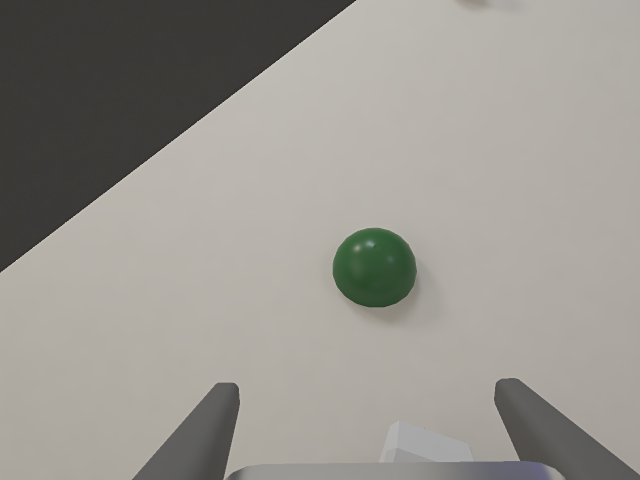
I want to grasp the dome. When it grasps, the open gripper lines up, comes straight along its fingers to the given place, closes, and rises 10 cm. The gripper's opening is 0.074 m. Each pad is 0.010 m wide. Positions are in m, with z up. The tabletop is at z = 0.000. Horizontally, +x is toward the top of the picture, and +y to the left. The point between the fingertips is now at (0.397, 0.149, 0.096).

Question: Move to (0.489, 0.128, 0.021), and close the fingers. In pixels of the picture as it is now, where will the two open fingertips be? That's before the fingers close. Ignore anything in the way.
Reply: (320, 251) and (463, 248)

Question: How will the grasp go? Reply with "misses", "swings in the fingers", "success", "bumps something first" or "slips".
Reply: slips

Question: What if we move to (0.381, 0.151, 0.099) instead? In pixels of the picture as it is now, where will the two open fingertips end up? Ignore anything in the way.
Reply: (224, 452) and (501, 448)

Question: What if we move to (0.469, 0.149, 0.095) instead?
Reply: (256, 198) and (457, 193)
